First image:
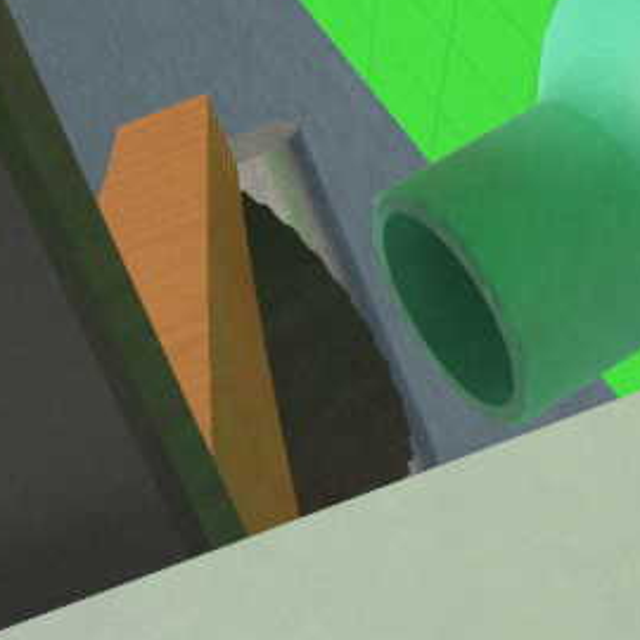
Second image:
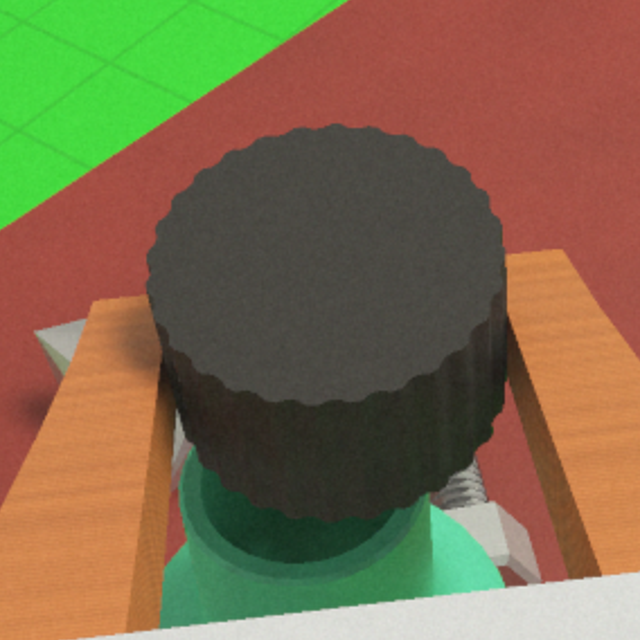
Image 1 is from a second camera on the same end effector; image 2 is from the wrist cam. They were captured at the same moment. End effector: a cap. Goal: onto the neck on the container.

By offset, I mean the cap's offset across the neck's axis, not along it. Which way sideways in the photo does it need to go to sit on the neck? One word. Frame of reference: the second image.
left

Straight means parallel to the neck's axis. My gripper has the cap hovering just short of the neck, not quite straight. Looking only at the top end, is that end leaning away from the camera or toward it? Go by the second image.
Toward the camera.

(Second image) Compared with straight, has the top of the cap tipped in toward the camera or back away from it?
It has tipped 5.8 degrees in toward the camera.

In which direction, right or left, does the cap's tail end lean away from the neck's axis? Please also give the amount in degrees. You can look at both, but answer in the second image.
0.9° left

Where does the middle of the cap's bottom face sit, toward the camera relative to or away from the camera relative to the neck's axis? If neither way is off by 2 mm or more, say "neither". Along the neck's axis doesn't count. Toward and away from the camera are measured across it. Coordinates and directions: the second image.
neither
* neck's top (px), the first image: (446, 310)
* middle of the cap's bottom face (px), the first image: (298, 337)
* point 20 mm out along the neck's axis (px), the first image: (203, 454)
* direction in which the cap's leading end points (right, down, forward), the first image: [0.78, -0.48, 0.40]
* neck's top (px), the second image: (302, 477)
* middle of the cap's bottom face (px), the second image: (341, 376)
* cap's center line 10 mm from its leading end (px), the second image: (330, 291)
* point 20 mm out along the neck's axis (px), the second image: (277, 295)
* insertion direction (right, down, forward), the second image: [0.05, 0.75, 0.66]
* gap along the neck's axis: 10.6 mm
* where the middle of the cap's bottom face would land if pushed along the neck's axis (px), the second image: (351, 468)
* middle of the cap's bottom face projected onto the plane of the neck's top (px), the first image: (426, 263)
